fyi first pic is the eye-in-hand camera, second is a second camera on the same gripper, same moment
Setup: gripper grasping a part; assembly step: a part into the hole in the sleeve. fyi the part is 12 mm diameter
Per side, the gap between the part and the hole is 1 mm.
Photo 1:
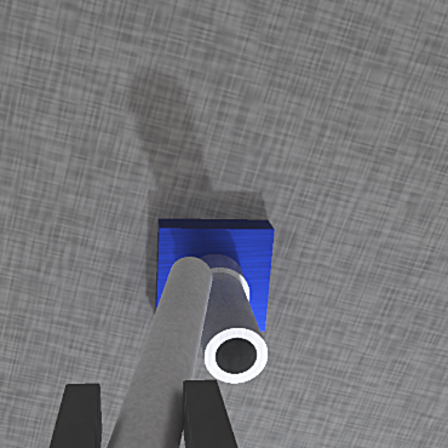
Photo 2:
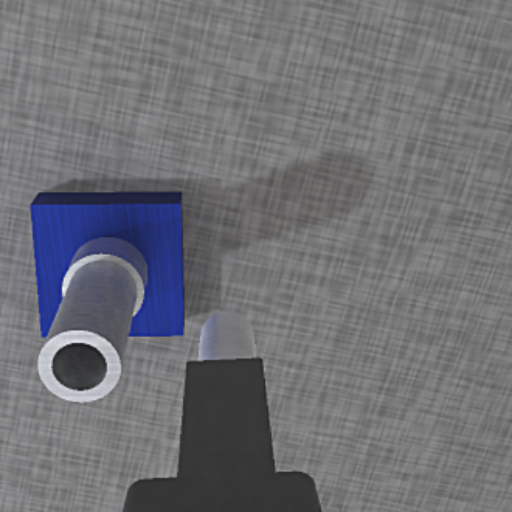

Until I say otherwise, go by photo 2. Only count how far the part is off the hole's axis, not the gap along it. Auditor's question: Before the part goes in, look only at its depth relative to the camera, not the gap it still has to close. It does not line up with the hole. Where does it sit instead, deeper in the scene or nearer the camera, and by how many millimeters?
Nearer the camera, 24.2 mm

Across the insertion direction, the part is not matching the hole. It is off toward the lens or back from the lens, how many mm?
Toward the lens, 24.2 mm.

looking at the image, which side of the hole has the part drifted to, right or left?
right

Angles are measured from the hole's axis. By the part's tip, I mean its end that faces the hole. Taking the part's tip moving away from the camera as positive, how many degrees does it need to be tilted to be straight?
-13°

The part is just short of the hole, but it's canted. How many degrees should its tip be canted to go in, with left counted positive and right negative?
+3°

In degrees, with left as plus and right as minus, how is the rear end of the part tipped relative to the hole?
+3°

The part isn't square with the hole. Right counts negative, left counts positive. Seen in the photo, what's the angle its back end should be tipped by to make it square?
-3°
